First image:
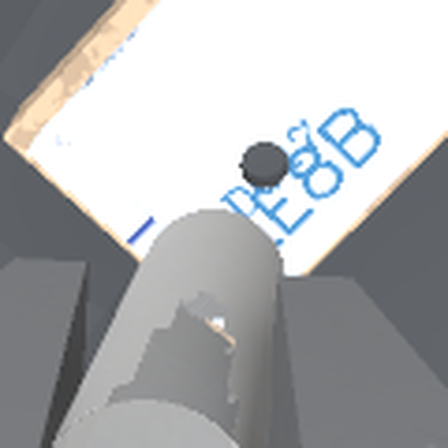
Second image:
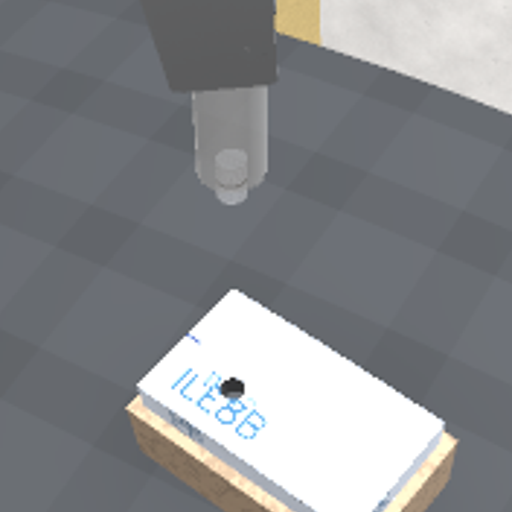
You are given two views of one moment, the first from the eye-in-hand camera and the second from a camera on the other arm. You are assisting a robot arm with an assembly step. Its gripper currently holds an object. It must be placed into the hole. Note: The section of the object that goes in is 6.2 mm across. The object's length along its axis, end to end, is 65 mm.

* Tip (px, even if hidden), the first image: (217, 263)
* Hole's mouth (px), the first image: (264, 165)
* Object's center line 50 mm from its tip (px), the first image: (169, 428)
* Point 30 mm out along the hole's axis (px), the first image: (270, 224)
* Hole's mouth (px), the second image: (233, 388)
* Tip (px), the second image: (232, 194)
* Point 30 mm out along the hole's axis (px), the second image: (222, 317)
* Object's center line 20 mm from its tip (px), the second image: (230, 117)
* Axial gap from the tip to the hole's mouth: 64 mm
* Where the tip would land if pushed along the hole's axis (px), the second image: (252, 367)
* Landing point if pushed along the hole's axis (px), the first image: (220, 126)
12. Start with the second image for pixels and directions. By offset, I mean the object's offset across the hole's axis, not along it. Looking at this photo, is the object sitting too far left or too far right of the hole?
It's sitting too far right.
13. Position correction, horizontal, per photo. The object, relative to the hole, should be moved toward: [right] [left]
Left
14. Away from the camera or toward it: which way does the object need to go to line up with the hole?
toward
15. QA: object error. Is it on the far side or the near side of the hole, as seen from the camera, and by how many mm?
Far side, 6 mm
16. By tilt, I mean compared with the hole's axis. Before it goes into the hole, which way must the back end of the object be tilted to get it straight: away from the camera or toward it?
The back end must be tilted 3° toward the camera.
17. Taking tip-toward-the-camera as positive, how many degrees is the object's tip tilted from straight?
3 degrees
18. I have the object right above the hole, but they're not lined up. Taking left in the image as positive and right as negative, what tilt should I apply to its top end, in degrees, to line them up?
4°
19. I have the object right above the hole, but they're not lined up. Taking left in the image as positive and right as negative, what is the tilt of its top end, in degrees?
-4°
